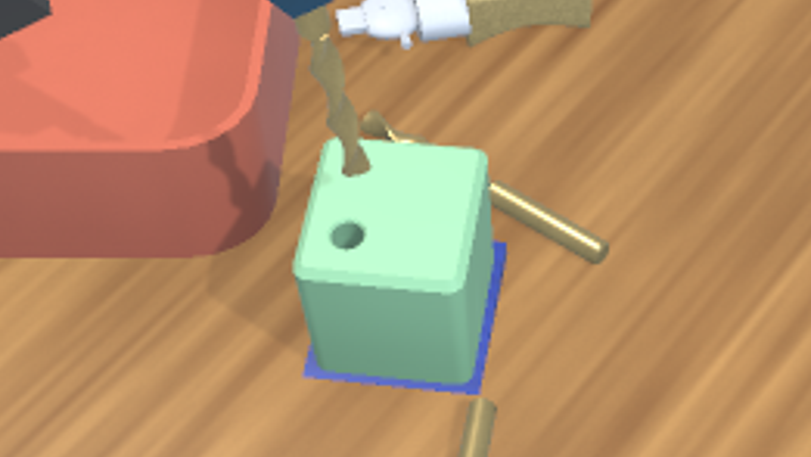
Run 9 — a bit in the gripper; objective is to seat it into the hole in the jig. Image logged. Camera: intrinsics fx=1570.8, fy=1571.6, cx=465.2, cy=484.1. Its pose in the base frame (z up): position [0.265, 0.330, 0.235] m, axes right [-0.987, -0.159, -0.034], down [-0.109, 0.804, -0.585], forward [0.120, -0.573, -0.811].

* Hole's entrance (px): [347, 234]
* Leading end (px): [356, 170]
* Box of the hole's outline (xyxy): [330, 220, 364, 247]
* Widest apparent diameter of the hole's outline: 34 px
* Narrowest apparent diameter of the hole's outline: 27 px
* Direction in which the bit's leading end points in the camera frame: [0.12, 0.43, 0.90]
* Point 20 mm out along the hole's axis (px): [333, 161]
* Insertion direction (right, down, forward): [0.05, 0.48, 0.88]
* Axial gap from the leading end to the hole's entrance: 11.9 mm
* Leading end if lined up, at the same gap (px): [339, 191]
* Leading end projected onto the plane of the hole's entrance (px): [364, 212]
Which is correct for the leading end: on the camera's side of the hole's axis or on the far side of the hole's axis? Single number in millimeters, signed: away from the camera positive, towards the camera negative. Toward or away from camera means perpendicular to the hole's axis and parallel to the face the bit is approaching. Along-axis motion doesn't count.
4.1
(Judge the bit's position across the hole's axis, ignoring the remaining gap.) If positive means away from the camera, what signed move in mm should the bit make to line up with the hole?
-4.1 mm
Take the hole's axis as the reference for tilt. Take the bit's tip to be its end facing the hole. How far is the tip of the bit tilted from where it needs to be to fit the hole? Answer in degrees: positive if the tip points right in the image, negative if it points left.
+4°
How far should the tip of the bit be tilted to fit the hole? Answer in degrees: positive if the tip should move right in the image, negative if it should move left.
-4°
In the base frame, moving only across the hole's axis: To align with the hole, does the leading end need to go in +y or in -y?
+y
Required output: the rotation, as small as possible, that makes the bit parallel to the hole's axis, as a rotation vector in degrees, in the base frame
[4, -3, 0]
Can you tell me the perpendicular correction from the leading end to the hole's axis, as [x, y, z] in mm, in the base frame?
[2.1, 5.0, -0.7]
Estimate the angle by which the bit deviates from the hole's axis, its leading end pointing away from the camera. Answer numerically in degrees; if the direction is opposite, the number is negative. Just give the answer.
2
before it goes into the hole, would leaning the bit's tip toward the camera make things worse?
no
